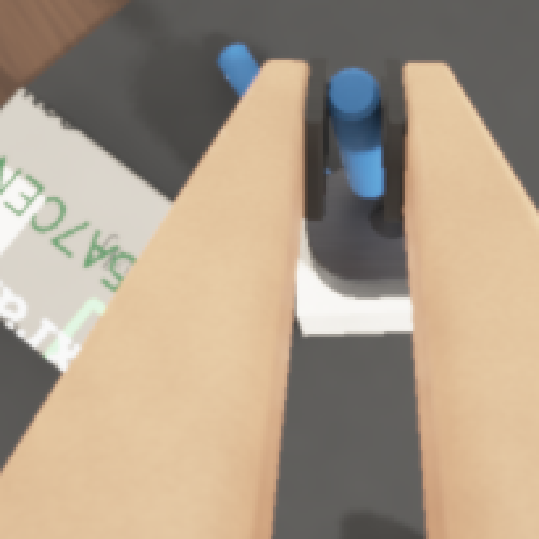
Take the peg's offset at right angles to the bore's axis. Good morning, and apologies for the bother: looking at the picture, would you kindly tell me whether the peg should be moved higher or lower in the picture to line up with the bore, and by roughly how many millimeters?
Lower, by 5 mm
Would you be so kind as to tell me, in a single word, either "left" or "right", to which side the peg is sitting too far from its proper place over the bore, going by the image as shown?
left
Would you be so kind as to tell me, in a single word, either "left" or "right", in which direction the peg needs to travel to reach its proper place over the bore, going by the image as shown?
right
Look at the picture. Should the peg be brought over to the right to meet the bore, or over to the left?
right
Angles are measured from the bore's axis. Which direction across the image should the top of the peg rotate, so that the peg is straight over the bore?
Right
